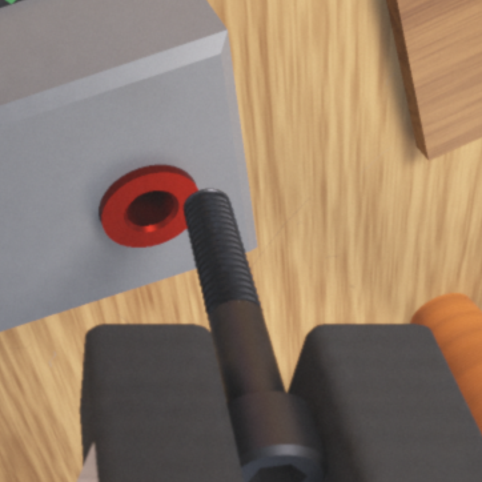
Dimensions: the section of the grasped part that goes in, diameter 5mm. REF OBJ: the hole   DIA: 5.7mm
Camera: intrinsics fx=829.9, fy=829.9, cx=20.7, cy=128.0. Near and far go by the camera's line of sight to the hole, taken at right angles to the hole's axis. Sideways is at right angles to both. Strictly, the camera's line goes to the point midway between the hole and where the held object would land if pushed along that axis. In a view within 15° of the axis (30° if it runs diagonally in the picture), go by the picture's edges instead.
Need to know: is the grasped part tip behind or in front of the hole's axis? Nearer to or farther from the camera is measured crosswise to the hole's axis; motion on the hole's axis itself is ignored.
In front
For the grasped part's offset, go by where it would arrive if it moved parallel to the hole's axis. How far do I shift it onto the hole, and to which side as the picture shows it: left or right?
6 mm to the left
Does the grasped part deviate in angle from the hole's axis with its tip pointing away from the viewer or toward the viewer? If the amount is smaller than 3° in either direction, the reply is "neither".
Away
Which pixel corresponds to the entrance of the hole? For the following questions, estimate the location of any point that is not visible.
[151, 211]
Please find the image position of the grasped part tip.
[206, 204]
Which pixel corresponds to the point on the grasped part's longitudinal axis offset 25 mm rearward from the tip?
[262, 421]
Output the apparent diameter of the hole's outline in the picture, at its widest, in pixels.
49 px
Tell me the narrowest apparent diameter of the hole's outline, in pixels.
33 px
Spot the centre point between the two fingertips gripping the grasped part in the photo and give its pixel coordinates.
[246, 370]
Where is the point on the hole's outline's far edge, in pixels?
[158, 226]
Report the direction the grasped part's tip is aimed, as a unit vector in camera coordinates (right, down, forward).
[0.00, -0.61, 0.79]
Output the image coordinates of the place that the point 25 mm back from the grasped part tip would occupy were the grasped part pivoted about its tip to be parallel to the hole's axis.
[314, 418]
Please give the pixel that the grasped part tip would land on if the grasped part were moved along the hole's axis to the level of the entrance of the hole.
[181, 154]
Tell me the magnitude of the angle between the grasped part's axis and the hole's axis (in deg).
10°
